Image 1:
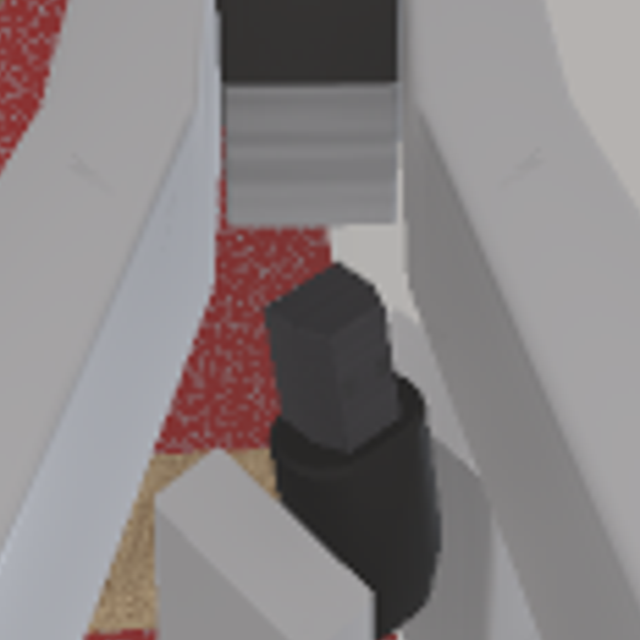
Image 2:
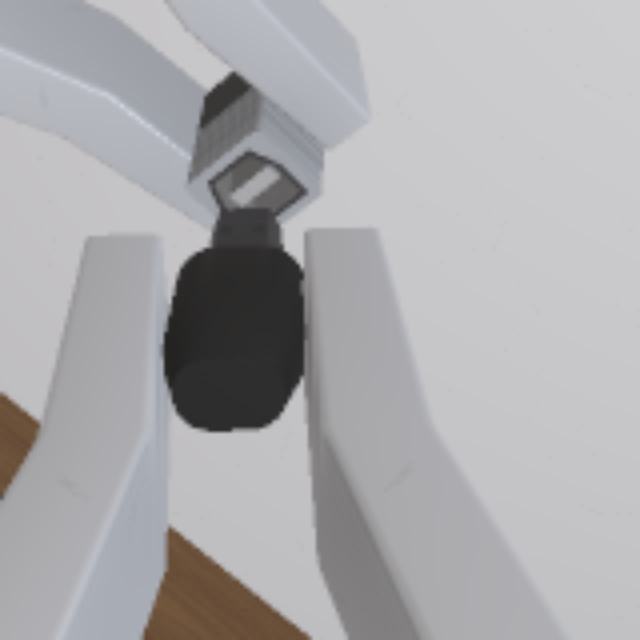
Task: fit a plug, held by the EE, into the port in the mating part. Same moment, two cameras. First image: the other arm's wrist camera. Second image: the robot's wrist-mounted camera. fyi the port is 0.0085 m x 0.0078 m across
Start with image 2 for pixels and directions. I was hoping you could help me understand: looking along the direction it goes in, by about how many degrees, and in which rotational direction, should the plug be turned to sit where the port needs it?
39.3° counterclockwise
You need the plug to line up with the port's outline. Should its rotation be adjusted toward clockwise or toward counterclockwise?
It should be adjusted toward counterclockwise.
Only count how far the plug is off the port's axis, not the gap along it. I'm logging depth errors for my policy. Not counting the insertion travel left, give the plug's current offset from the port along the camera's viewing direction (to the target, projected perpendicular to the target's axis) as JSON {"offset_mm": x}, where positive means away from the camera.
{"offset_mm": -1.6}
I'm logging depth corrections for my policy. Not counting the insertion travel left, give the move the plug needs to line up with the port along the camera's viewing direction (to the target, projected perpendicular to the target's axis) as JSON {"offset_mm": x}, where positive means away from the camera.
{"offset_mm": 1.6}
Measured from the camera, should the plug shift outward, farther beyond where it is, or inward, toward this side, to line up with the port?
Outward
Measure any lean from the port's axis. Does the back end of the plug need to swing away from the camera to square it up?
Yes
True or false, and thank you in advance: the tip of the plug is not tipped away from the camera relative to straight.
False
